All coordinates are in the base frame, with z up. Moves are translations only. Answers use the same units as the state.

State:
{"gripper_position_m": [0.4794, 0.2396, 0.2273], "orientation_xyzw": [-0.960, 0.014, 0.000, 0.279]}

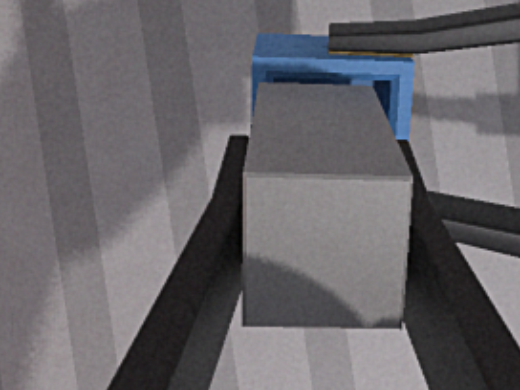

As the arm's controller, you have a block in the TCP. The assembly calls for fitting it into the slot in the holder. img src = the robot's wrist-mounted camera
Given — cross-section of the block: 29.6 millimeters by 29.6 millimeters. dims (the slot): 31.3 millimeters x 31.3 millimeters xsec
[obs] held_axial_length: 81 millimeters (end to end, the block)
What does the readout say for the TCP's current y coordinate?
0.2396
